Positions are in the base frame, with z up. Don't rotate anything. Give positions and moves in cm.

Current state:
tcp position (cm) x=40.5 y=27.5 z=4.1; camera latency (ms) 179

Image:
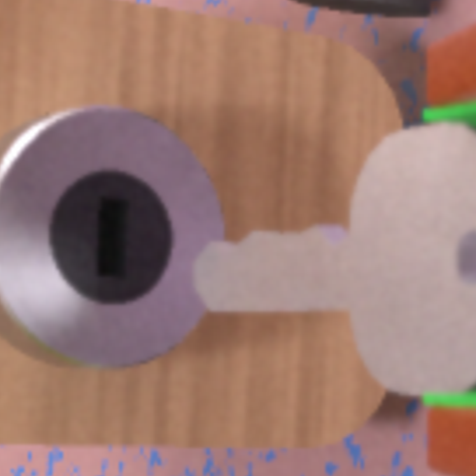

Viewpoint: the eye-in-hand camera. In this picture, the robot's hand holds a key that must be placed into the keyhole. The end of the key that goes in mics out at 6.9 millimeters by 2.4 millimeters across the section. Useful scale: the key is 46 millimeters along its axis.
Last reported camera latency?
179 ms

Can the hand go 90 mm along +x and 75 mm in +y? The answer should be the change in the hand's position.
x=9.0 y=7.5 z=0.0
